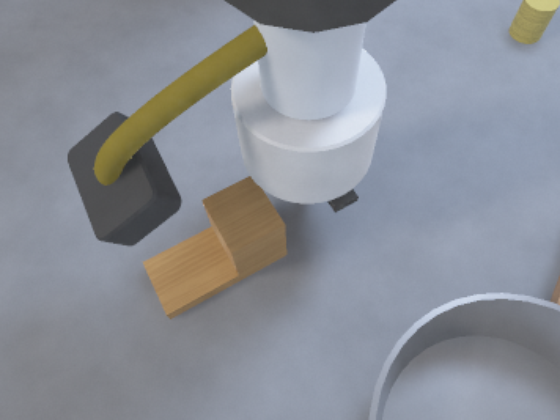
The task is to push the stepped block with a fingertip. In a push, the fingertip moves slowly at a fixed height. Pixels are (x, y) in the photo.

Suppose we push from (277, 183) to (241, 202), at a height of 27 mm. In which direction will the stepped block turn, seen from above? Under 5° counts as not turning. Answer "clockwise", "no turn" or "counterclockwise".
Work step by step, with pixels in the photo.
In the photo, it goes mostly left.
The center of mass is at (233, 238).
The push's line passes above the center of mass.
Pushing left, above the center of mass, turns it counterclockwise.
Answer: counterclockwise
